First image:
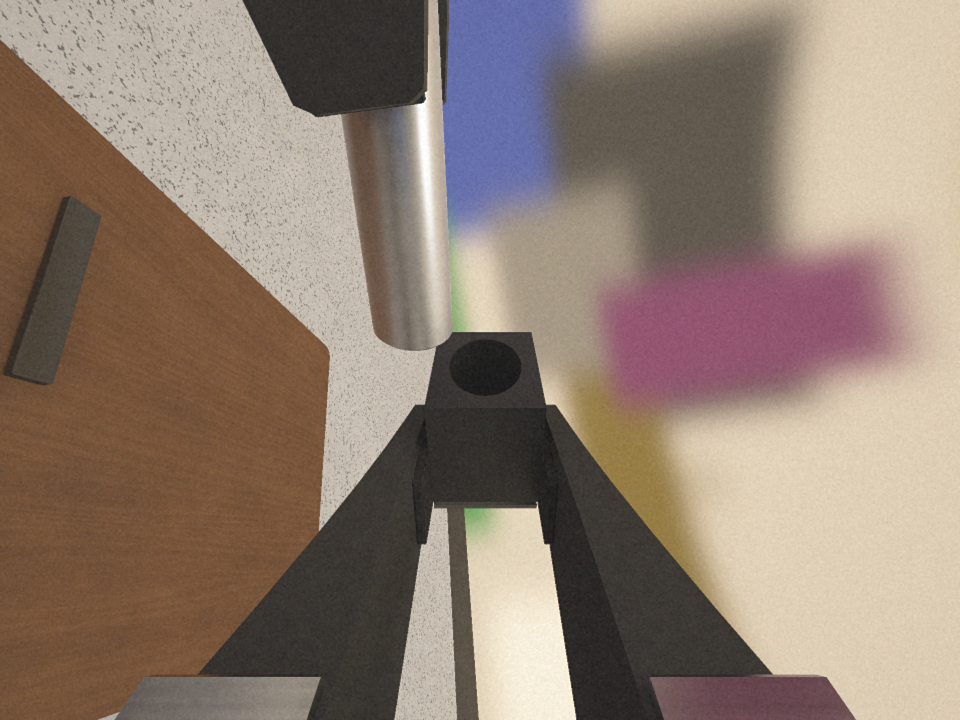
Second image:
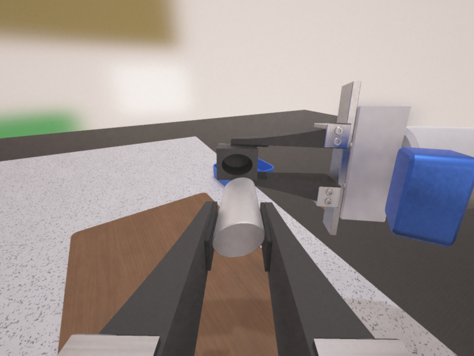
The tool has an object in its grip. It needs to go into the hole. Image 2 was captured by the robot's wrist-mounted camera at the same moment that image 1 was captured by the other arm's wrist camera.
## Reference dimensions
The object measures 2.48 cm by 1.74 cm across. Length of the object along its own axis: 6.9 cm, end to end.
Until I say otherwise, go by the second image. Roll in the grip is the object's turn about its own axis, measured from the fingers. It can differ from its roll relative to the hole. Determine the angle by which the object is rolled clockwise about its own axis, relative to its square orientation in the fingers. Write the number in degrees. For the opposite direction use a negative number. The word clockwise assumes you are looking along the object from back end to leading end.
-21
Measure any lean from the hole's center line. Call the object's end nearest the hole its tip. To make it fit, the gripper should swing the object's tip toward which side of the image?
Left
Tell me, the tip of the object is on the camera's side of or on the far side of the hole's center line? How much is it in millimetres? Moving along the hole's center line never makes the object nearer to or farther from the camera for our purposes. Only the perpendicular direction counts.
16.5 mm to the far side
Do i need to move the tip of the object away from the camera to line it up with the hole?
No
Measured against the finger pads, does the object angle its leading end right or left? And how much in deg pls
0°
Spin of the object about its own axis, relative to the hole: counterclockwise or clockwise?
Counterclockwise
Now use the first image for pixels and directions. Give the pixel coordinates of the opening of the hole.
(485, 364)
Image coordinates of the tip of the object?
(412, 326)
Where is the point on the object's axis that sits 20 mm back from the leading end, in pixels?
(404, 237)
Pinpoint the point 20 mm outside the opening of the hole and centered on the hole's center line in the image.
(485, 287)
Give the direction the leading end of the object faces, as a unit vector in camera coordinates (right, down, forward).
[0.00, 0.87, 0.48]
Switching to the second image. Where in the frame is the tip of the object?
(239, 188)
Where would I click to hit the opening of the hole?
(237, 164)
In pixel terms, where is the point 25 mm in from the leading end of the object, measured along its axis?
(238, 201)
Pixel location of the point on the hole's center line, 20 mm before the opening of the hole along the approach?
(238, 170)
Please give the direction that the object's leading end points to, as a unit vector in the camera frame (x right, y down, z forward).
[0.00, -0.27, 0.96]
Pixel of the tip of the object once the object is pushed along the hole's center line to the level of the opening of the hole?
(238, 184)
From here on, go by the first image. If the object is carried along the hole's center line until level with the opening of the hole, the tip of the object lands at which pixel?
(417, 367)
